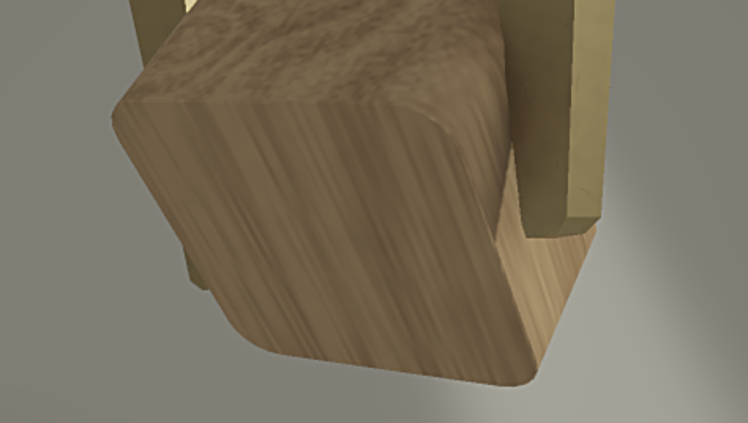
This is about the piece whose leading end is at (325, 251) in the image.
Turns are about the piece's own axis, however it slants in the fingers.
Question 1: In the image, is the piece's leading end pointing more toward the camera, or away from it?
toward

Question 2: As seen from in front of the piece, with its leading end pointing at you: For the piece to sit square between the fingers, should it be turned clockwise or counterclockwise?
counterclockwise

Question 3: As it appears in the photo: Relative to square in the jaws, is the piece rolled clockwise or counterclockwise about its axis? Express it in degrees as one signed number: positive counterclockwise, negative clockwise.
-18

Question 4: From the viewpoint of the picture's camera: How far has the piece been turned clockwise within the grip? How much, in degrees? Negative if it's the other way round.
18

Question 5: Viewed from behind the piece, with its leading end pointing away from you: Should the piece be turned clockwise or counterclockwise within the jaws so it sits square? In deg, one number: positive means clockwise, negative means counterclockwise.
18
